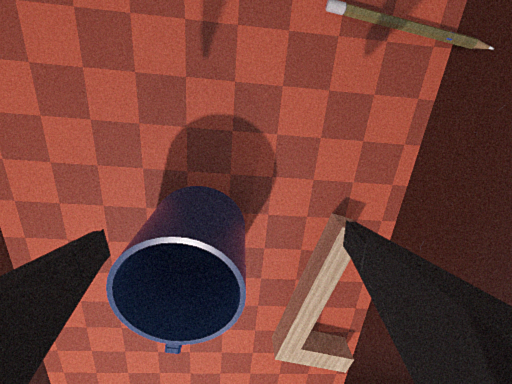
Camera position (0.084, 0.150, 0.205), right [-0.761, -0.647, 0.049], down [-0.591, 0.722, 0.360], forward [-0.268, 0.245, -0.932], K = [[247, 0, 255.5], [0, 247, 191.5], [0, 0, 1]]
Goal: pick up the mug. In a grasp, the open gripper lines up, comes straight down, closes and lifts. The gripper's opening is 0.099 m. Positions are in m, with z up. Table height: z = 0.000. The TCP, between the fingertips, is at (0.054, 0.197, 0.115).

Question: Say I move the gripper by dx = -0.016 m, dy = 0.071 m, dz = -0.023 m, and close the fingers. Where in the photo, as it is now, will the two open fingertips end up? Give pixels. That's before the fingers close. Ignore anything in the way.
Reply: (91, 316) and (260, 308)

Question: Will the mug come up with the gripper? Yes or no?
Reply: No

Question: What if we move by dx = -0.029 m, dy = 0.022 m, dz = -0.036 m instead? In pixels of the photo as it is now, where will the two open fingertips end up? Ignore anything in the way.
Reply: (164, 259) and (326, 253)

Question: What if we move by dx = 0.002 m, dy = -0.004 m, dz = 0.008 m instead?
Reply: (98, 243) and (357, 234)

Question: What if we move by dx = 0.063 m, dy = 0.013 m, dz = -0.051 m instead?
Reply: (36, 145) and (218, 141)

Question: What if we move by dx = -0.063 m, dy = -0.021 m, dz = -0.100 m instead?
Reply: (251, 200) and (366, 196)

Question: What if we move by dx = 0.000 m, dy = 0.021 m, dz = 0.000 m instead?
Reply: (83, 274) and (309, 265)

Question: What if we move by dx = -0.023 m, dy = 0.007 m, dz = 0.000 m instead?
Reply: (147, 280) and (366, 271)

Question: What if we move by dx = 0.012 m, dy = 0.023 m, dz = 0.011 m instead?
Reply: (34, 282) and (292, 271)
